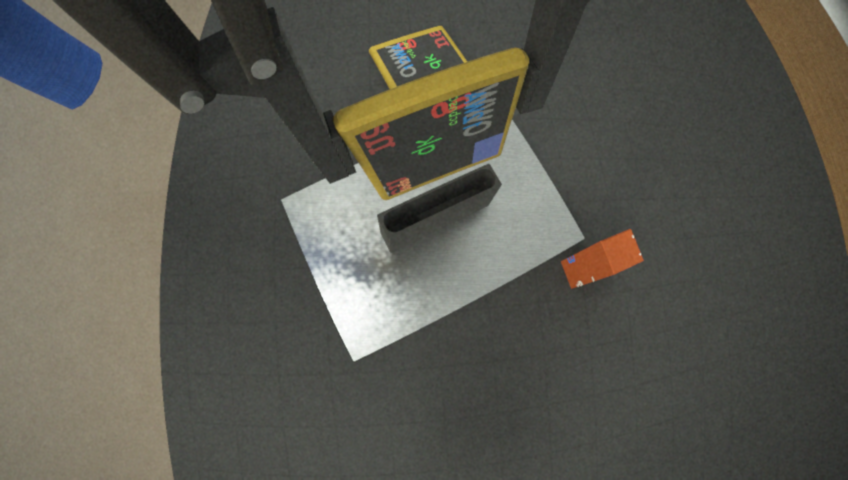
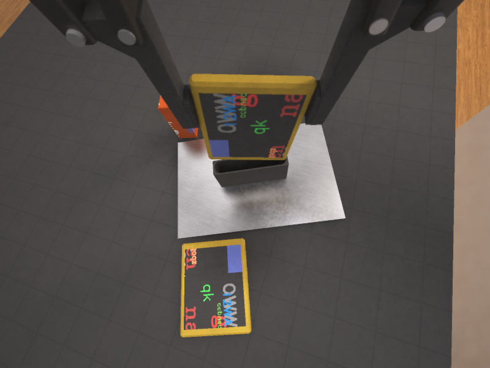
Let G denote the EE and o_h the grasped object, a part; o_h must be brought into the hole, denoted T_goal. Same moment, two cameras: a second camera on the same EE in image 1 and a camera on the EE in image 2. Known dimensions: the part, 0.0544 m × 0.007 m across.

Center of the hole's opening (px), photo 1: (441, 199)
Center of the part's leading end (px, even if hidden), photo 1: (440, 171)
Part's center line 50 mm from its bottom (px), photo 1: (436, 115)
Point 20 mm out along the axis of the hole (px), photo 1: (445, 182)
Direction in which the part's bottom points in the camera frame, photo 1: [0.07, 0.17, 0.98]
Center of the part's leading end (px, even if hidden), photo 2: (247, 156)
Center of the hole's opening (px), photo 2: (249, 162)
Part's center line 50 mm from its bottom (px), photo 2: (251, 108)
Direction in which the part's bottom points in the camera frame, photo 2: [-0.03, 0.36, 0.93]
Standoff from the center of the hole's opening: 21.5 mm
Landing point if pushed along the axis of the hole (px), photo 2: (250, 168)
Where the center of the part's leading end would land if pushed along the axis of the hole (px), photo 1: (436, 190)
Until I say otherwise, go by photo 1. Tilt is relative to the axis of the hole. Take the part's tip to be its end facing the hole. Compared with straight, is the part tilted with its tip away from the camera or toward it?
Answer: It's tilted with its tip away from the camera.
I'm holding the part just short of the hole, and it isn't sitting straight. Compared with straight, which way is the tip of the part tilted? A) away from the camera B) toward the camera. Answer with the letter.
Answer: A
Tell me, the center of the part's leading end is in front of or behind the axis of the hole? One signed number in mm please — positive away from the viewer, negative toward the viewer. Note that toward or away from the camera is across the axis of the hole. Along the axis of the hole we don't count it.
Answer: +3.7
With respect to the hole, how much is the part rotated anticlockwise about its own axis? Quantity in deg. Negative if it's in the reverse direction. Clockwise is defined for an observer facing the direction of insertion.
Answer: -6
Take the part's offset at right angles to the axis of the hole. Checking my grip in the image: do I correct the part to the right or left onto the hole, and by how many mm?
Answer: Right, 3.2 mm
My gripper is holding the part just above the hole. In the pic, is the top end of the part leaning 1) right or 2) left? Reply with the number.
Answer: 2
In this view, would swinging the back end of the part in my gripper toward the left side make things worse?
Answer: Yes
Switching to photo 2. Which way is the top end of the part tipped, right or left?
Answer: It's tipped right.
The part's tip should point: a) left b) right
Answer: b
